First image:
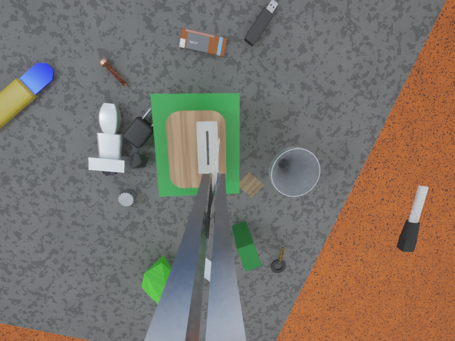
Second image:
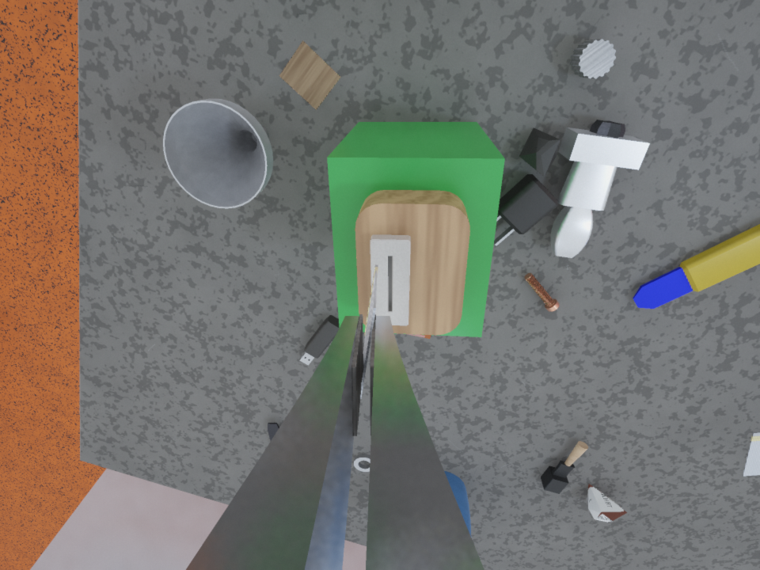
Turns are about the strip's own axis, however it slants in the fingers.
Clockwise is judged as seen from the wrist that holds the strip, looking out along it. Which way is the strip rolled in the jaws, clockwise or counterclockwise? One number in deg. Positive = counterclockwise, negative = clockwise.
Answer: -9
